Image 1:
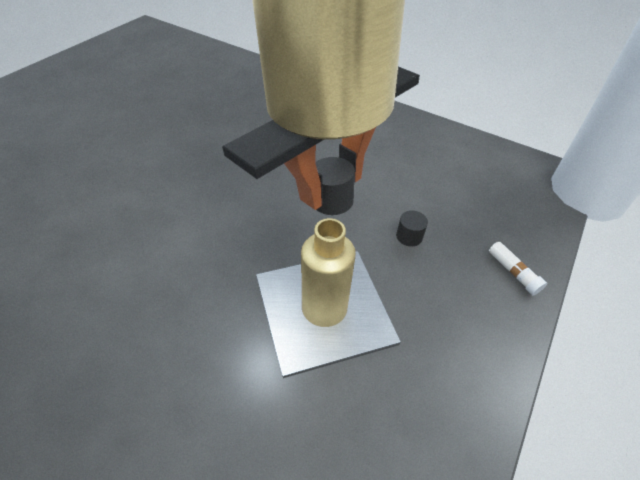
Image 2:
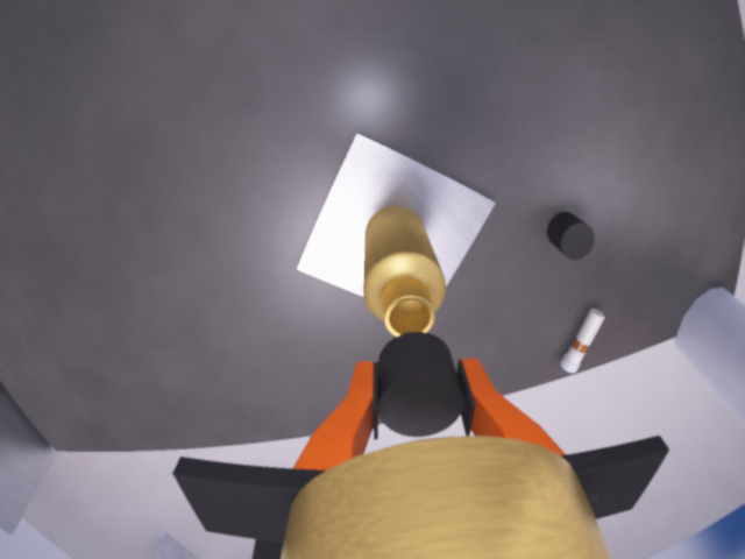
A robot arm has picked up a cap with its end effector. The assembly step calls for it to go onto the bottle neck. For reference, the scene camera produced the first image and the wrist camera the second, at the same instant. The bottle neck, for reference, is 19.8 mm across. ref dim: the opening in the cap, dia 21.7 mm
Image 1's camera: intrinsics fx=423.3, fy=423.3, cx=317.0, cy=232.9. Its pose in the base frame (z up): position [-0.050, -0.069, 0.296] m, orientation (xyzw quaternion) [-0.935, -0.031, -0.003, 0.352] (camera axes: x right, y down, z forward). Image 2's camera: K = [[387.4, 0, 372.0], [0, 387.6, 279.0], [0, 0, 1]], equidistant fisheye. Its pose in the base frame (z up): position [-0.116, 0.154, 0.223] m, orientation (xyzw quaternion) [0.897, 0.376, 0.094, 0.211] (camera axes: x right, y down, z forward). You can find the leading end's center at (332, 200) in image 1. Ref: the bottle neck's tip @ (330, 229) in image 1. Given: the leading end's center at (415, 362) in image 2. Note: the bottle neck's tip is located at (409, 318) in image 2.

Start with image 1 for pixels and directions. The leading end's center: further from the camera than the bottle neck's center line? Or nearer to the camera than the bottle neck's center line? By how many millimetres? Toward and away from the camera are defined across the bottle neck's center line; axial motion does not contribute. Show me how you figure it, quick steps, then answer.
Image 1: leading end at (332, 200), bottle neck at (330, 229)
Image 2: leading end at (415, 362), bottle neck at (409, 318)
Let g be the gap along the axis, d the offset away from image 1's camera, and s the offset to the right in image 1
s ≈ 0.2 mm
In image 1 it looks 16.8 mm out along the axis: 0.67 g + 0.74 d = 16.8
In image 2 it looks 14.8 mm out along the axis: 0.55 g - 0.45 d + 0.71 s = 14.8
Solving: g = 26.0 mm, d = -0.8 mm
Final answer: 0.8 mm nearer

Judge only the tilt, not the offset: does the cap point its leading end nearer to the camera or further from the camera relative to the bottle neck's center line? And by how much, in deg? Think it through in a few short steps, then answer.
Leading end at (332, 200)
20 mm back along its center line: (332, 174)
If it were straight, that would be at (334, 174)
The difference has a component of 0.6 px further from the camera
At about 1.2 px/mm, that's 0.6 / 1.2 = 0.5 mm
Its tail end leans asin(0.5 / 20) = 1° that way, so its leading end points nearer to the camera
Final answer: 1° nearer
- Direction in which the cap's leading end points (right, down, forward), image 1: [0.04, 0.68, 0.73]
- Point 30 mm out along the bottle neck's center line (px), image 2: (418, 368)
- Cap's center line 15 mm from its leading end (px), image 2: (418, 391)
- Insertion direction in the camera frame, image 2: [-0.01, -0.45, 0.89]
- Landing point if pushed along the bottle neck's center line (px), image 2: (408, 320)
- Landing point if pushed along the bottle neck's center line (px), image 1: (330, 230)
